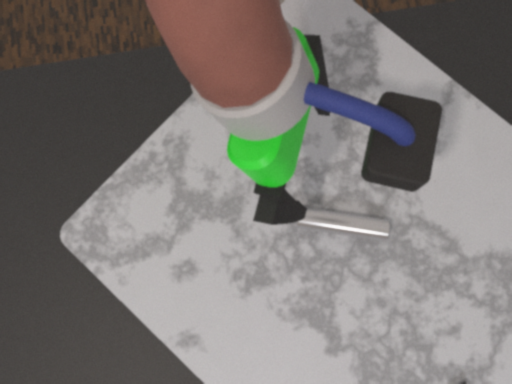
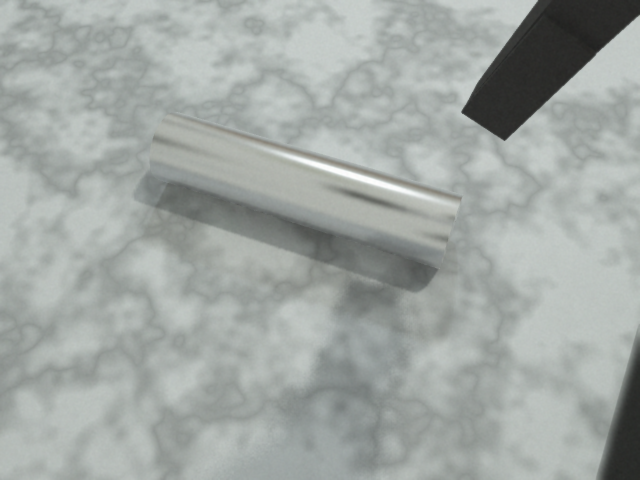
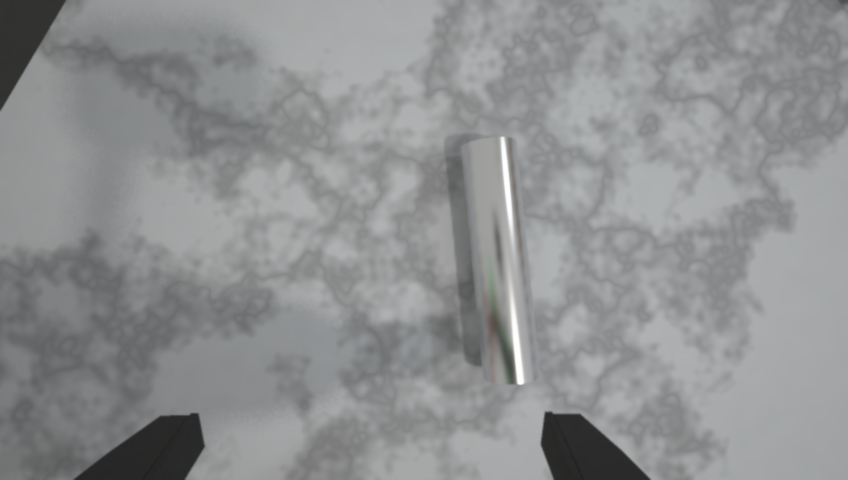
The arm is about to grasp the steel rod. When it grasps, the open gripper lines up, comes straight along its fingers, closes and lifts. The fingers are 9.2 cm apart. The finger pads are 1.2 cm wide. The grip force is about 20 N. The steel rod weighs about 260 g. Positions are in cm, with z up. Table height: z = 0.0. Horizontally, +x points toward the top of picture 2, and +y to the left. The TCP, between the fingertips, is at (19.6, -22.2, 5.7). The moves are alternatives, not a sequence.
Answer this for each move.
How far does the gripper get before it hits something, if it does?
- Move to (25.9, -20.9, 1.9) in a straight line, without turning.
All the way
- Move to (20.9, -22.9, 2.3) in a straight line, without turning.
All the way
